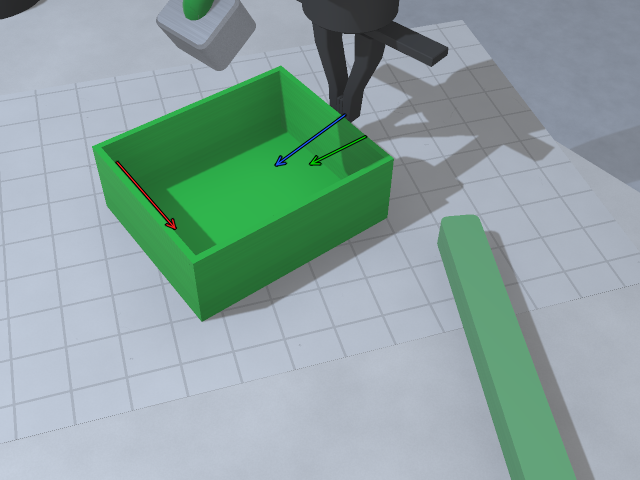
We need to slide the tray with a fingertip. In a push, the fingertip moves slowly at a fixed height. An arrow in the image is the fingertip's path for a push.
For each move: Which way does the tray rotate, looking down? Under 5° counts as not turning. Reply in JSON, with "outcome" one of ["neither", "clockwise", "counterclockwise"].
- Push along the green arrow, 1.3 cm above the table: {"outcome": "neither"}
